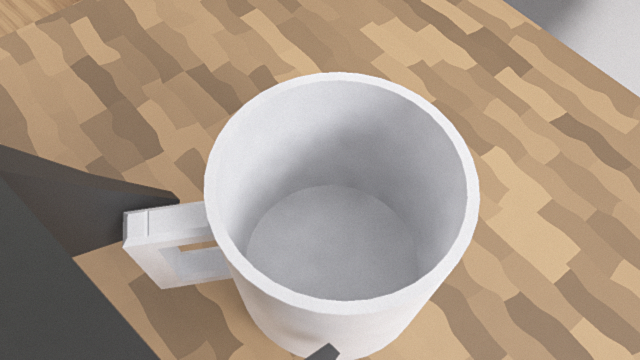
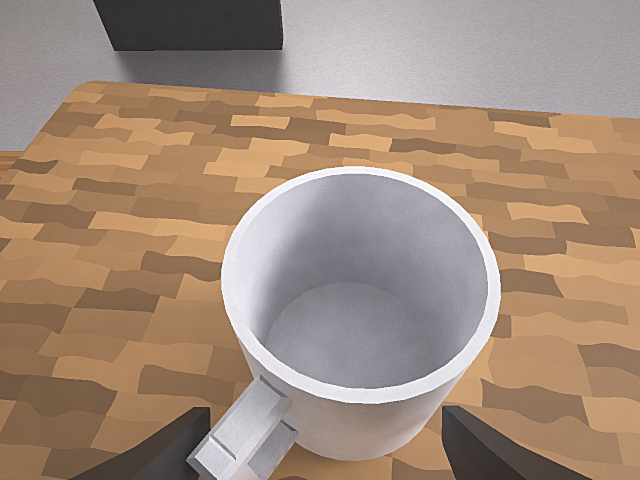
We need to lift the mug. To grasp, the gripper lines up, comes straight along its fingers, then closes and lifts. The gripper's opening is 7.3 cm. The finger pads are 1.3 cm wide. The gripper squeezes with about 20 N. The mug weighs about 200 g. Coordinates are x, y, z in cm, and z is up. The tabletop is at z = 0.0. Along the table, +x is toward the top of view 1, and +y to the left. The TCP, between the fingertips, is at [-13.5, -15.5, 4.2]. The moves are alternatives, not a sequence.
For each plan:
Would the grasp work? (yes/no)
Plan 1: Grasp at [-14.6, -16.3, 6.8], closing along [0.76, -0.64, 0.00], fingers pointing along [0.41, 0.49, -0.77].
yes
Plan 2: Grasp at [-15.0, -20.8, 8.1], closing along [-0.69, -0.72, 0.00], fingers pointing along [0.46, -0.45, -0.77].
no
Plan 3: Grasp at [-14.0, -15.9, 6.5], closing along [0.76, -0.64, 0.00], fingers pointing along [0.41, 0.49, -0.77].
yes
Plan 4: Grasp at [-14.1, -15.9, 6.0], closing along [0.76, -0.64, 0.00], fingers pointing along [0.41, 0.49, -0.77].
yes
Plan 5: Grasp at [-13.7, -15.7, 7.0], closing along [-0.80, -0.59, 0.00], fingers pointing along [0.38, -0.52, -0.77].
no
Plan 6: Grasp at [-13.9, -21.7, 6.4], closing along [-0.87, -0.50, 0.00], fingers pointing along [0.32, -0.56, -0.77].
yes
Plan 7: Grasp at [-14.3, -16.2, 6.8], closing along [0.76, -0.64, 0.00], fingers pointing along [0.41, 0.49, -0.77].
yes
